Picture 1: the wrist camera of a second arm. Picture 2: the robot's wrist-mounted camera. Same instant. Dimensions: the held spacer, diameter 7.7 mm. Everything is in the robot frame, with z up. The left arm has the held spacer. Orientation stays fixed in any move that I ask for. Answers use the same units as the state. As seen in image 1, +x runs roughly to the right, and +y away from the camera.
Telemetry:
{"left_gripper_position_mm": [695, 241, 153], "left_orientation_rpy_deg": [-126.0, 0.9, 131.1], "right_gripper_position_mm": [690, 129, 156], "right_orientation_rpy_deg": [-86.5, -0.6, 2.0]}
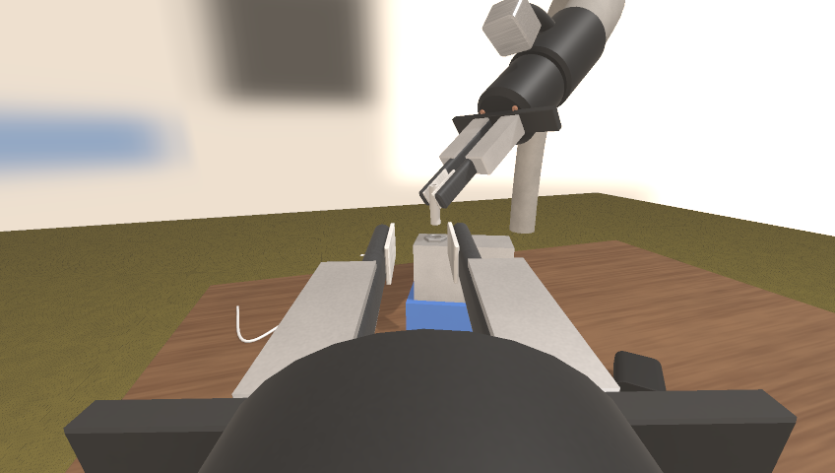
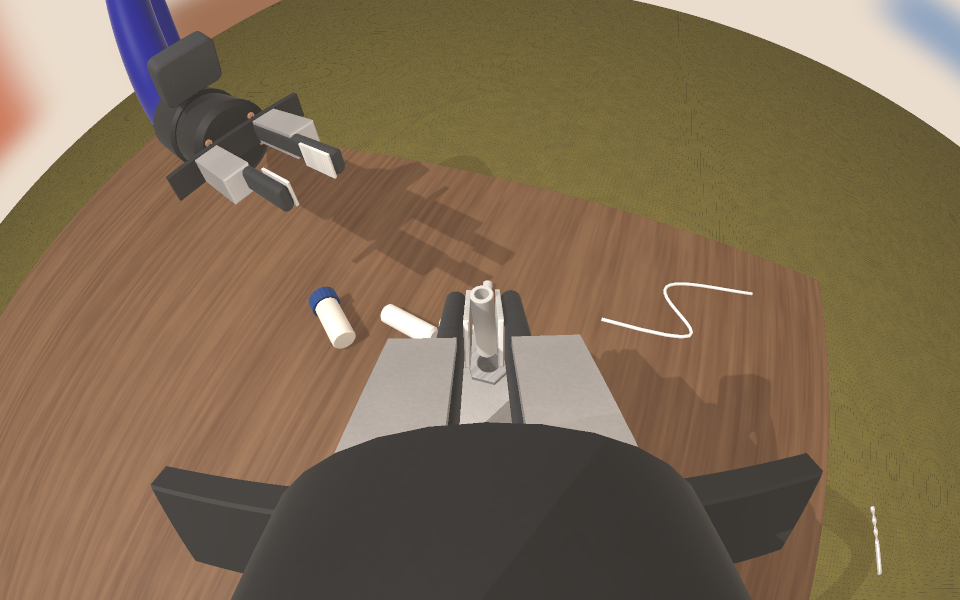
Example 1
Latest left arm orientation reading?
[-126.0, 0.9, 131.1]

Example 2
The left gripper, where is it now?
[695, 241, 153]
